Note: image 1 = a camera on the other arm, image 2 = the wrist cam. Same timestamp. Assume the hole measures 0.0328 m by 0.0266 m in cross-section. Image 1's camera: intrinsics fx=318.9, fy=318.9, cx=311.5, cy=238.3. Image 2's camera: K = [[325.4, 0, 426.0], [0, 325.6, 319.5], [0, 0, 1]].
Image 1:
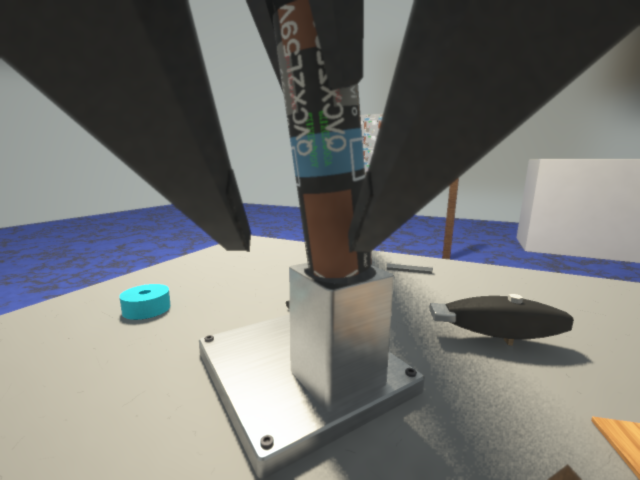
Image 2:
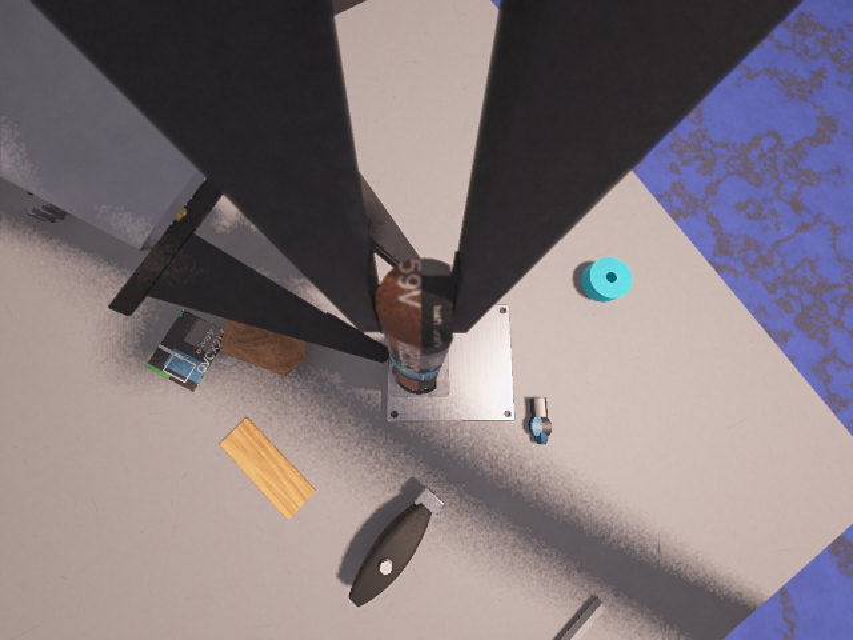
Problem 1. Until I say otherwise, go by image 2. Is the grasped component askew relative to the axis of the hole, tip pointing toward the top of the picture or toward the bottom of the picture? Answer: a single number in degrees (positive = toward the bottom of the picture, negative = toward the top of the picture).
8.5
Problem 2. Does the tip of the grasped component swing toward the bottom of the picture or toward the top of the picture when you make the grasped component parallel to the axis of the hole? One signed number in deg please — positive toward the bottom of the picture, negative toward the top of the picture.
-8.5
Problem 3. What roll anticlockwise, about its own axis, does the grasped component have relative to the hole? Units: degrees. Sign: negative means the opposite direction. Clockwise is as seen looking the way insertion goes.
0.0
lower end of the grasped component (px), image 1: [339, 264]
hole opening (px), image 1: [339, 270]
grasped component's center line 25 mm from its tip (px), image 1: [333, 210]
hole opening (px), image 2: [419, 366]
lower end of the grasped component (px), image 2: [419, 365]
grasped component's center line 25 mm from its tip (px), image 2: [419, 355]
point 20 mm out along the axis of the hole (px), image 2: [419, 364]
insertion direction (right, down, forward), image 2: [-0.03, 0.18, 0.98]
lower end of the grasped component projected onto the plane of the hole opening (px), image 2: [419, 365]
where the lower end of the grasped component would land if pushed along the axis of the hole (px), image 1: [339, 270]
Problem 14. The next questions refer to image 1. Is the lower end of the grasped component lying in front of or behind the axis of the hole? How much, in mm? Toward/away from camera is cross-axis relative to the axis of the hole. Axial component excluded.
0.2 mm in front
